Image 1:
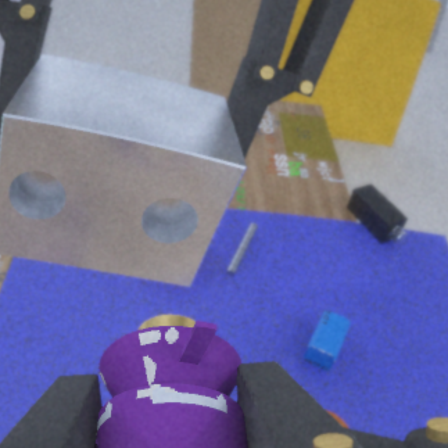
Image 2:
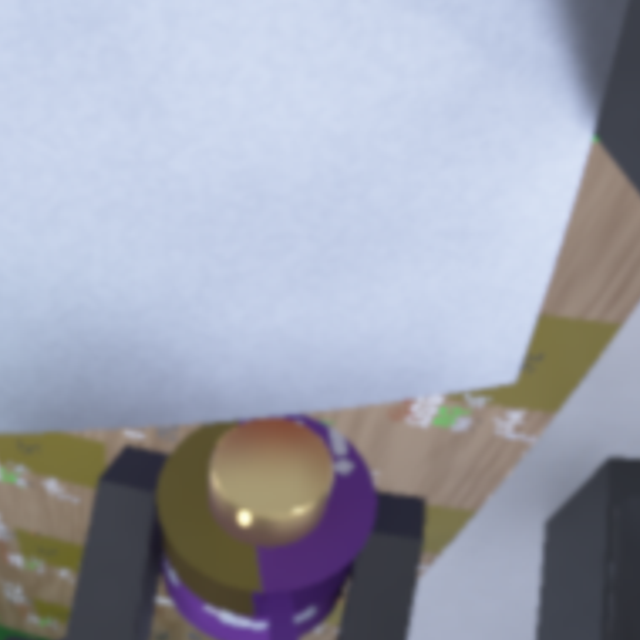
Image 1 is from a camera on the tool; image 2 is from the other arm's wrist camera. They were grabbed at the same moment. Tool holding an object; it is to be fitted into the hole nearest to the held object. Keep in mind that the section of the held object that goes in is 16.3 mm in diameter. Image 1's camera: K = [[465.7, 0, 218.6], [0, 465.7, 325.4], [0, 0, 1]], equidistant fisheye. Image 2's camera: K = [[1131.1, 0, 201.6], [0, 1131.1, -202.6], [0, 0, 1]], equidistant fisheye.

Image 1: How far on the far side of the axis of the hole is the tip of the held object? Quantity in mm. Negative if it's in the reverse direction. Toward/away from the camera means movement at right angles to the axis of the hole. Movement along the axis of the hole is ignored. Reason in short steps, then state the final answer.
Image 1: tip at [170, 337], hole at [169, 221]
Image 2: tip at [272, 464], hole at [308, 213]
Let g be the gap along the axis, d the offset away from image 1's camera, and s the offset to the right in image 1
s ≈ -1.4 mm
In image 1 it looks 25.8 mm out along the axis: 0.61 g + 0.79 d + 0.01 s = 25.8
In image 2 it looks 34.8 mm out along the axis: 0.65 g - 0.75 d + 0.09 s = 34.8
Solving: g = 48.4 mm, d = -4.7 mm
Final answer: -4.7
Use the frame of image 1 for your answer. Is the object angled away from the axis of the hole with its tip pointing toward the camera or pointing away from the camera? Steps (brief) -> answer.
Tip at [170, 337]
20 mm back along its center line: [171, 415]
If it were straight, that would be at [175, 416]
The difference has a component of 1.3 px toward the camera
At about 2.4 px/mm, that's 1.3 / 2.4 = 0.5 mm
Its back end leans asin(0.5 / 20) = 1° that way, so its tip points away from the camera
Final answer: Away
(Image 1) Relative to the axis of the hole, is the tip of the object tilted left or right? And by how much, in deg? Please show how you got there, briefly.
Tip at [170, 337]
20 mm back along its center line: [171, 415]
If it were straight, that would be at [175, 416]
The difference has a component of 4.1 px left
At about 5.03 px/mm, that's 4.1 / 5.03 = 0.8 mm
Its back end leans asin(0.8 / 20) = 2° that way, so its tip points right
Final answer: Right, 2°
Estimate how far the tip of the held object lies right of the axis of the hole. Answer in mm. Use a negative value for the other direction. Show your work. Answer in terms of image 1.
Tip at [170, 337], hole at [169, 221]
Gap along the axis ≈ 48.3 mm
Pushed straight in, it lands at [164, 209]
Its miss has a component of 4.8 px left
Scale that way ≈ 3.34 px/mm
Offset = 4.8 / 3.34 = 1.4 mm
Final answer: -1.4
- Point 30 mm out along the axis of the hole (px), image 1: [173, 292]
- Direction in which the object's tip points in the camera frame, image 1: [-0.07, -0.75, 0.66]
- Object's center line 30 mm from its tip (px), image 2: [257, 553]
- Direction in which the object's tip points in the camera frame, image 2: [0.03, -0.89, -0.46]
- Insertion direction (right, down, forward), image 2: [-0.02, -0.88, -0.47]
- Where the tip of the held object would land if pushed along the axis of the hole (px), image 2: [286, 244]
